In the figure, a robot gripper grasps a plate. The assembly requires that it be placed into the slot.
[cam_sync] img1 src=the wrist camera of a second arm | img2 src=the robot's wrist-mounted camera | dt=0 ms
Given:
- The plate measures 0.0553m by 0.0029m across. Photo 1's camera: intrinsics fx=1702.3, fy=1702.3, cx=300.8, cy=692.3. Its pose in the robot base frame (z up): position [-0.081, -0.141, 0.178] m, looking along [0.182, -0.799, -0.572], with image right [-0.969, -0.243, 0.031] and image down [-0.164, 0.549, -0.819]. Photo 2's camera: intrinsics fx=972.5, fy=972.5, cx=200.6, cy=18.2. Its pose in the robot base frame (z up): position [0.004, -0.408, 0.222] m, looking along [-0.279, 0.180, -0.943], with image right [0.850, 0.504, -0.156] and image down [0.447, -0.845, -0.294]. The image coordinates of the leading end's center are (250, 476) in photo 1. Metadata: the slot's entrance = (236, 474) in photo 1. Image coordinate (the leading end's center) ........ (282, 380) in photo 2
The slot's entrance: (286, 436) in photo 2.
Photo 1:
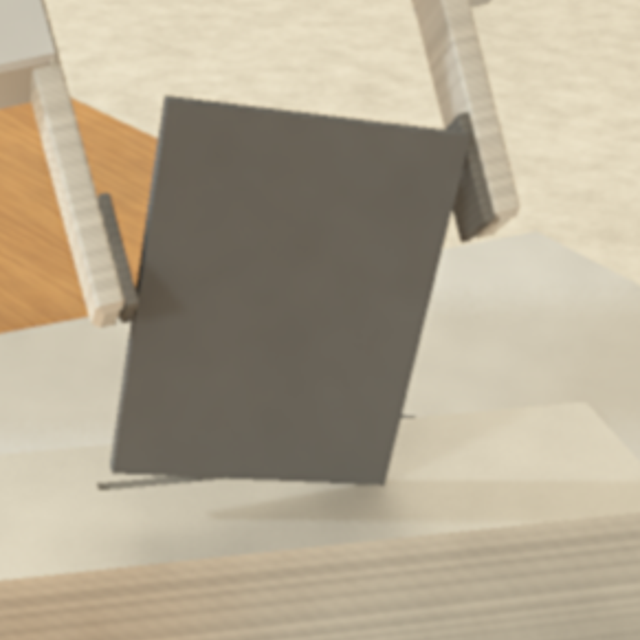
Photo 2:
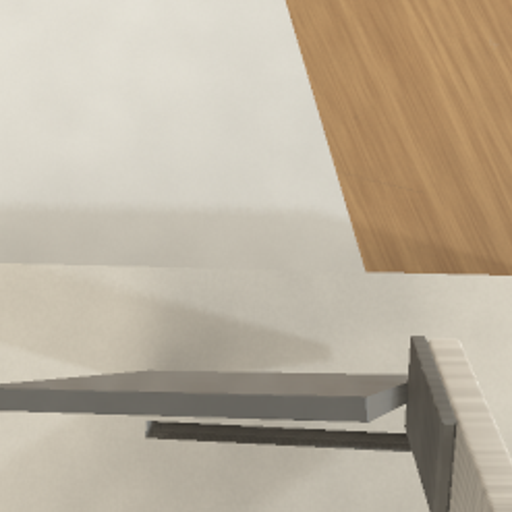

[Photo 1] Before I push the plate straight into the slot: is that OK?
No. Tilt the plate's back end 9° left, pivoting on its leading end. Move the plate 2.8 mm left and 10.1 mm to the far side. Then slide it straight in.

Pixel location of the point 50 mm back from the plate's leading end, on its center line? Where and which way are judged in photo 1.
(299, 226)

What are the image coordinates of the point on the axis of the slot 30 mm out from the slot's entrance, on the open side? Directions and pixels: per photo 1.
(237, 332)

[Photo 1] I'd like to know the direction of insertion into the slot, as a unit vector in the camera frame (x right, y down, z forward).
[-0.03, 0.82, 0.57]

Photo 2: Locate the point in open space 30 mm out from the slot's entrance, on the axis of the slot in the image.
(272, 457)

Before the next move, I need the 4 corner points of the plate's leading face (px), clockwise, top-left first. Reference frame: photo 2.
(148, 370), (428, 374), (429, 391), (148, 385)

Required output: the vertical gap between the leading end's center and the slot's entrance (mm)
4.7 mm

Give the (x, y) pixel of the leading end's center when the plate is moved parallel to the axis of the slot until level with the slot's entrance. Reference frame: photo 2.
(284, 379)

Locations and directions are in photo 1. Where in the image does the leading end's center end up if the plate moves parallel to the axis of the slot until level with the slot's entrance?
(250, 498)

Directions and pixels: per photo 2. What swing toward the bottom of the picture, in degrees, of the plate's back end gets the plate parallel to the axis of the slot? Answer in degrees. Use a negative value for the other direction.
1

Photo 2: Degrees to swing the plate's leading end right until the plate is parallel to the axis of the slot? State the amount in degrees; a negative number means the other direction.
-10

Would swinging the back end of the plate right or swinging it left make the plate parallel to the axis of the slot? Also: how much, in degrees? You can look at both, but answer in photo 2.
Right, 10°
